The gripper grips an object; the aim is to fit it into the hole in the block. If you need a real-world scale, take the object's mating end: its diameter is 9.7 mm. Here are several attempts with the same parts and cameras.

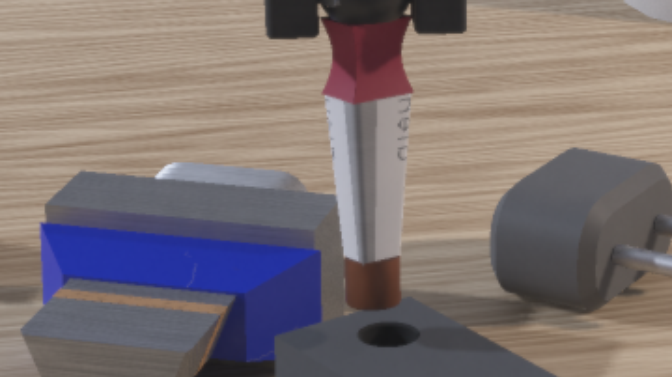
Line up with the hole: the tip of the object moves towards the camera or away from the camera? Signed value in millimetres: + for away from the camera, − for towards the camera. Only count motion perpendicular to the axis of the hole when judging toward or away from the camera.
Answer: 0.2
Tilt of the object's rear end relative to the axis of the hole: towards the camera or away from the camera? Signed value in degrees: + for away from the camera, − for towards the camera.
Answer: 5
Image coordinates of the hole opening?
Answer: (388, 334)
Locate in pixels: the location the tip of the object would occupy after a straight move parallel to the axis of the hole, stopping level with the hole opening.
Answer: (373, 335)

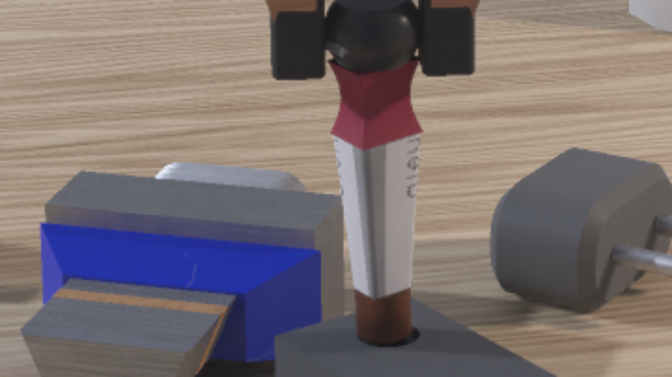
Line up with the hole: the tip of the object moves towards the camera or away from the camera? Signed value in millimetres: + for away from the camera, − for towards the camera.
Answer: 1.3
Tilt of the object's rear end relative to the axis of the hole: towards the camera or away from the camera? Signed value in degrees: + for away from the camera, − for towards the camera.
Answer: -3
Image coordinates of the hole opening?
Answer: (388, 334)
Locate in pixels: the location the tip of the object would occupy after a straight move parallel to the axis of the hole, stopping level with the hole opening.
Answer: (384, 337)

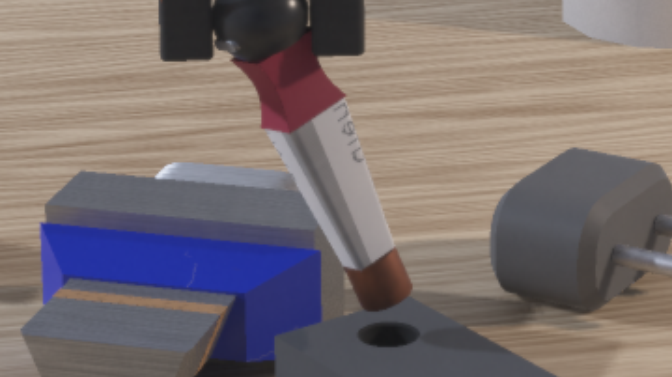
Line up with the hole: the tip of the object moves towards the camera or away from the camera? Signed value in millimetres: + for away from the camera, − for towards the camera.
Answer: 0.0
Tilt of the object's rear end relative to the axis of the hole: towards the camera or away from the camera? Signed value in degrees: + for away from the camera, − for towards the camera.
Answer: -2
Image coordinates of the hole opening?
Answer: (388, 334)
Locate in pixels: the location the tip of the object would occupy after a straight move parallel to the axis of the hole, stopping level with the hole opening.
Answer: (388, 334)

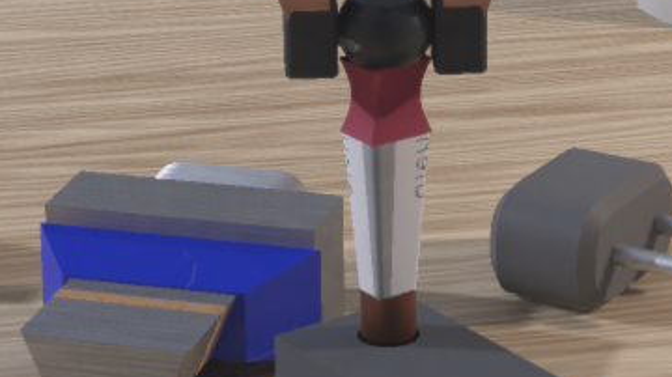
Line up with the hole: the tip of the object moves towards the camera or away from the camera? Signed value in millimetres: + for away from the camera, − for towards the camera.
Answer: 0.0
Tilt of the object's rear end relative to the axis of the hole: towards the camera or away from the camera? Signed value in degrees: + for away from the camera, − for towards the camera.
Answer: 0
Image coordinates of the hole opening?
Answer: (388, 334)
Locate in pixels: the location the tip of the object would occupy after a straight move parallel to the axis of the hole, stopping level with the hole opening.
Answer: (388, 334)

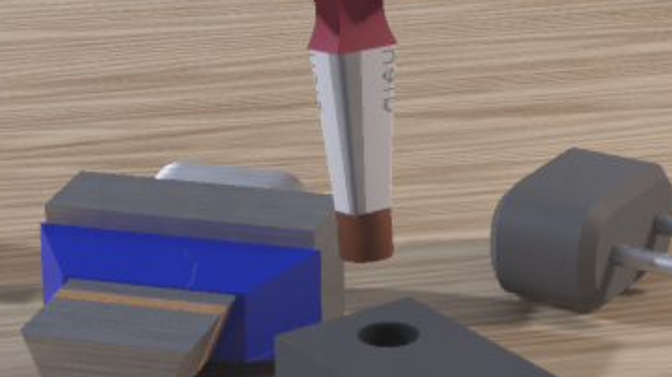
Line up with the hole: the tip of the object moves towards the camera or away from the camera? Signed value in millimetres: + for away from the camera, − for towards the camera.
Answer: -6.6
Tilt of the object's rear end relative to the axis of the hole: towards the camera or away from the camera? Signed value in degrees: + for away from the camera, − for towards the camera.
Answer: 8
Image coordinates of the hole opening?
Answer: (388, 334)
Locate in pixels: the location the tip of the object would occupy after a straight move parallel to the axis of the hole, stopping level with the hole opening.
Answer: (367, 319)

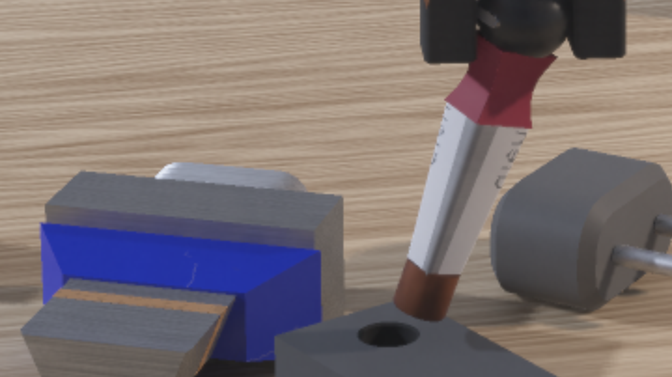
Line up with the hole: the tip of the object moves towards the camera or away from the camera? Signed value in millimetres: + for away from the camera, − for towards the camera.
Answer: 0.9
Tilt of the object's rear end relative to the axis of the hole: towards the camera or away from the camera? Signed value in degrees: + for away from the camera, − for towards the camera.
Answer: 2
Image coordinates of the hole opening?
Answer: (388, 334)
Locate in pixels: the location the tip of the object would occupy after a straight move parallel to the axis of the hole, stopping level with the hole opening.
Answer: (418, 336)

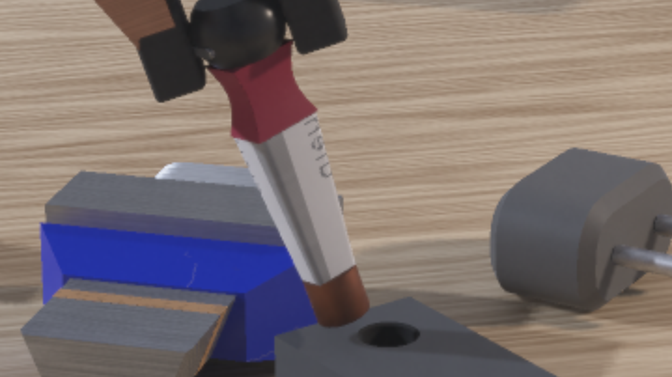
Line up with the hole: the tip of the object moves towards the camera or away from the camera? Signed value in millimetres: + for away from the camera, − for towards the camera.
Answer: 0.6
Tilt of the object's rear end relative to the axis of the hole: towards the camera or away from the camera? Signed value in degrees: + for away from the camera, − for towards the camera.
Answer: -1
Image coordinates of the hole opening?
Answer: (388, 334)
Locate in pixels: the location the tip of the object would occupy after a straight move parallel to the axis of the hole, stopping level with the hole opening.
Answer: (344, 336)

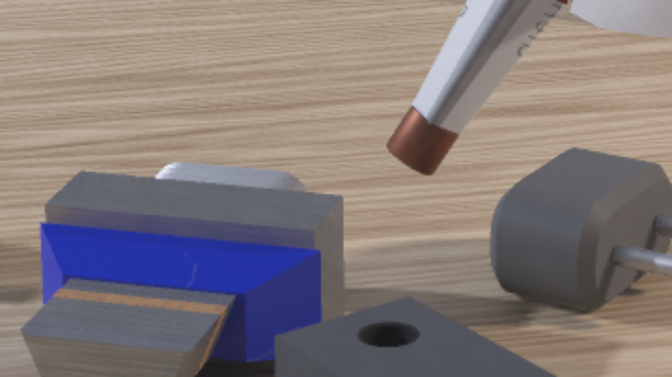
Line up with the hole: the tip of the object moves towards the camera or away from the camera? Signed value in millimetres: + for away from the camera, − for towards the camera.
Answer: -0.3
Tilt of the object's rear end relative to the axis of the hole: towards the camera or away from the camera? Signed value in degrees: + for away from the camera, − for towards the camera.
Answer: 5
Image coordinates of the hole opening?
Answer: (388, 334)
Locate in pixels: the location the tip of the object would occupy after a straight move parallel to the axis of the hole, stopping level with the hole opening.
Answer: (410, 333)
